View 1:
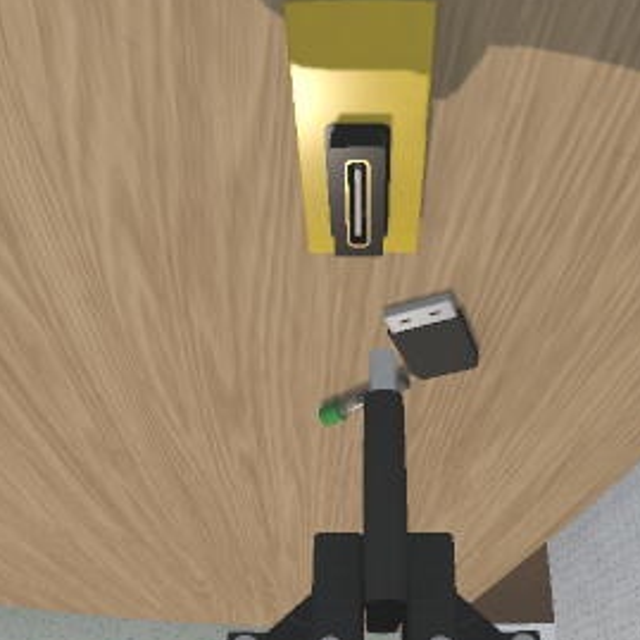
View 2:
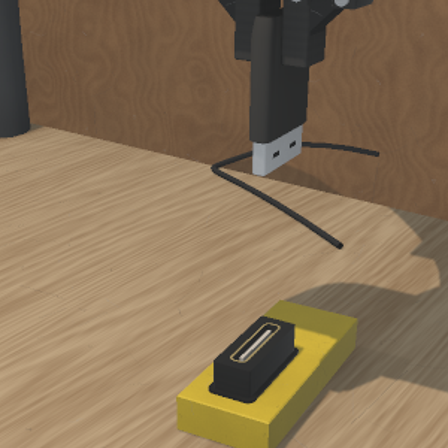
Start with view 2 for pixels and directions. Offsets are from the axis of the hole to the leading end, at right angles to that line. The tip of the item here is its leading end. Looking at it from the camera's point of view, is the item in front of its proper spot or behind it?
front

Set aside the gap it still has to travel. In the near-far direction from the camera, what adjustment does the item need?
Move it farther from the camera.

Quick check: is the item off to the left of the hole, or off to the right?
It's off to the right.

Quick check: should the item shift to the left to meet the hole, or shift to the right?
It should shift to the left.

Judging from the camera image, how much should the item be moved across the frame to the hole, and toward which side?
5.8 mm toward the left
